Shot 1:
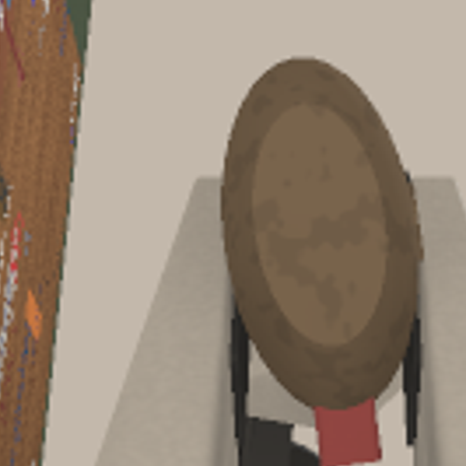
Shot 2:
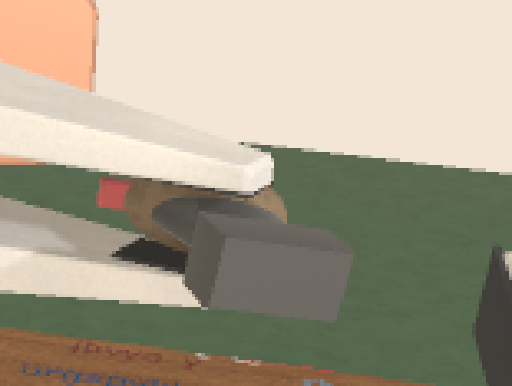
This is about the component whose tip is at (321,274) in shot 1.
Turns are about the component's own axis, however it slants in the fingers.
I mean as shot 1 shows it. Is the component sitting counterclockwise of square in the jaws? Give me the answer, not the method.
Yes
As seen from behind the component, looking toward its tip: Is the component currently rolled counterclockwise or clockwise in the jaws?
Counterclockwise
